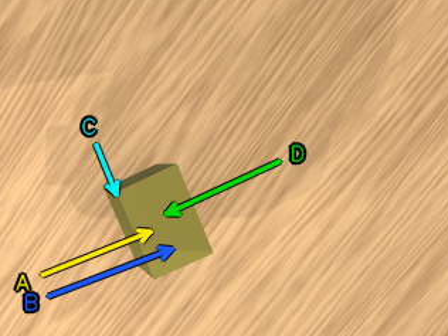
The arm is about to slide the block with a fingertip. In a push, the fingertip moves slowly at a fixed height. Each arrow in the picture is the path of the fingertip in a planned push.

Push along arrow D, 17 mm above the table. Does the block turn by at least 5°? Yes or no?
No

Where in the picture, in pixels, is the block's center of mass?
(155, 219)

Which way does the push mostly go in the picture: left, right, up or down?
left
